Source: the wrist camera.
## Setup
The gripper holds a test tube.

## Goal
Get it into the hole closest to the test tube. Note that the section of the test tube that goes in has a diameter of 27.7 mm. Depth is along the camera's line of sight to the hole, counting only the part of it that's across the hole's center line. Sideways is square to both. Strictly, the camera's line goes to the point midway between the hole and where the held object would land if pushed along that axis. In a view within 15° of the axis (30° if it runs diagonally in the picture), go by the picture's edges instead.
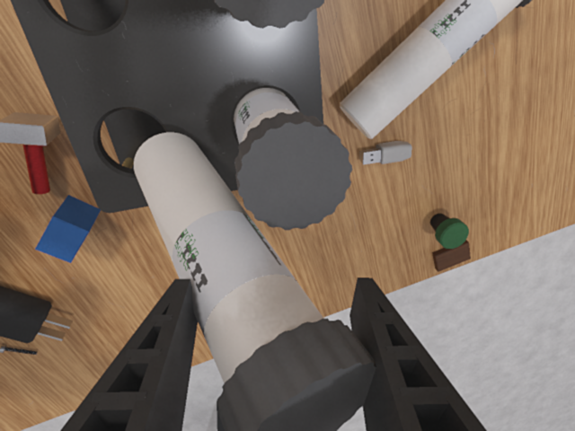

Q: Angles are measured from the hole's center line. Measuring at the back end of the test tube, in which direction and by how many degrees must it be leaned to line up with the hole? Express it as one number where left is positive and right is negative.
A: +21°
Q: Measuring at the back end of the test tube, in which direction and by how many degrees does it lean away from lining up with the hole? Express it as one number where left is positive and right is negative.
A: -21°
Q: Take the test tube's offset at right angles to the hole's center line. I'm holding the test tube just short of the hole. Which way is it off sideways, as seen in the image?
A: Right.
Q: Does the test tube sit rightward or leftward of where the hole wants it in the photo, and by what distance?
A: Rightward, 15.3 mm
